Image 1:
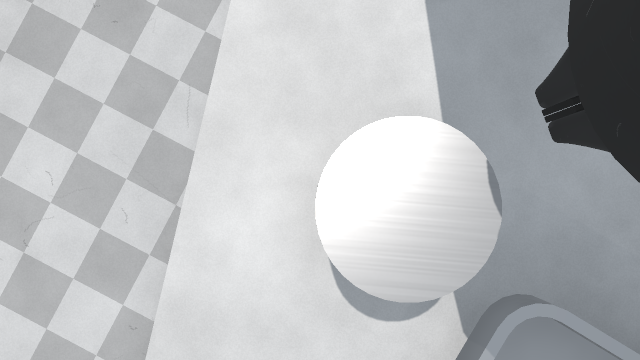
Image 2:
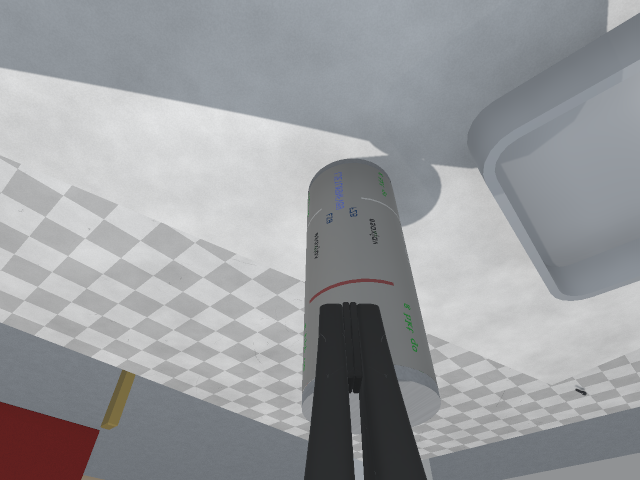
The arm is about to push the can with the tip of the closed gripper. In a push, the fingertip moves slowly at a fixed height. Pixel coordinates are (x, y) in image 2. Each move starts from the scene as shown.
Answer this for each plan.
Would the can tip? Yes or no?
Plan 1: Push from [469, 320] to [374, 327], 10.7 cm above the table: Yes
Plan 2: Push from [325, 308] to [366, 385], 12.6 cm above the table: Yes
